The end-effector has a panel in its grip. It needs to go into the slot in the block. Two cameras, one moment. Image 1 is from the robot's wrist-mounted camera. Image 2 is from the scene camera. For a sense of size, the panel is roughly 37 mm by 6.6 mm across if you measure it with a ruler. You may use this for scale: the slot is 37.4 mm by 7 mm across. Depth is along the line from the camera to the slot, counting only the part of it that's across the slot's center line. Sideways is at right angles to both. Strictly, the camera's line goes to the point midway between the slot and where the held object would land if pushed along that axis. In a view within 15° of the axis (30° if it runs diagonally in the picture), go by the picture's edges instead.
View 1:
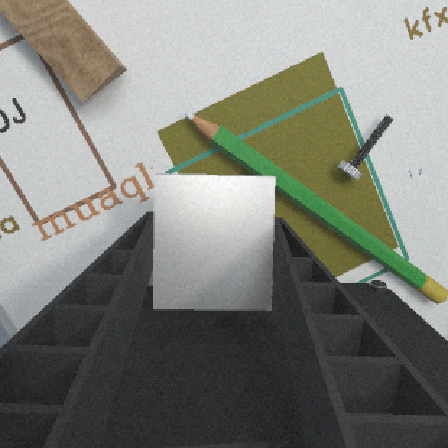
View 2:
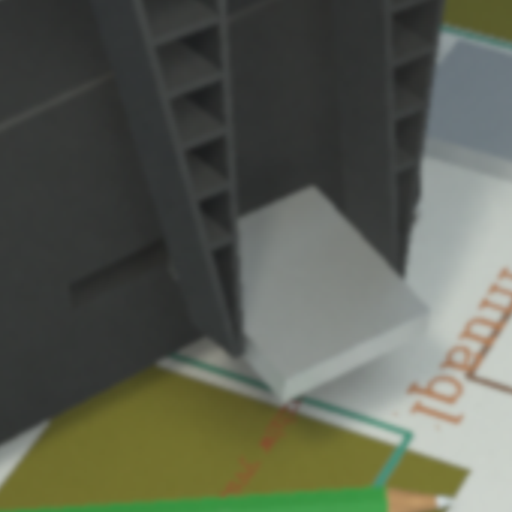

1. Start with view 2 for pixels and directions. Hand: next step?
Swing the panel's back end 4° up in the image and 7° closer to the camera, pivoting on its leading end. Twist it 5° counterclockwise, as seen from its back end. Shift the panel 18.8 mm down in the image and 7.6 mm closer to the camera. Then slide it straight in.

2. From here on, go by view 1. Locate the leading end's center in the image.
(212, 306)

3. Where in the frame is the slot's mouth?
(271, 321)

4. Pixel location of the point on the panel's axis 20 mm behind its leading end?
(213, 244)

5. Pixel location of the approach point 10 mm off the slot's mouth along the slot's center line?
(273, 294)

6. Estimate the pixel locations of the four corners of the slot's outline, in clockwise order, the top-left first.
(214, 317), (322, 315), (328, 326), (216, 328)

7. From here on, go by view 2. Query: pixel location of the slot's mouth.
(145, 259)

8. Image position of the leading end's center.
(241, 227)

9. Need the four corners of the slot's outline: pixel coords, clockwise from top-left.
(69, 285), (217, 209), (220, 234), (72, 310)

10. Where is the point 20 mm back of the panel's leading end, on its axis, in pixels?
(295, 287)

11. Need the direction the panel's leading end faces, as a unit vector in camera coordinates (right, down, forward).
[-0.59, -0.50, 0.64]

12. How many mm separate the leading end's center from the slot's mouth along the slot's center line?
7.1 mm

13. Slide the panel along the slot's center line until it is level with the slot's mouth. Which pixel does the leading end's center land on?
(223, 210)

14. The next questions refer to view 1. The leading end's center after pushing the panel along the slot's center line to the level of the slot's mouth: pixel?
(212, 327)

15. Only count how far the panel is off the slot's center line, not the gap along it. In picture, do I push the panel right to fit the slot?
Yes

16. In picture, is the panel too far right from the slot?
No
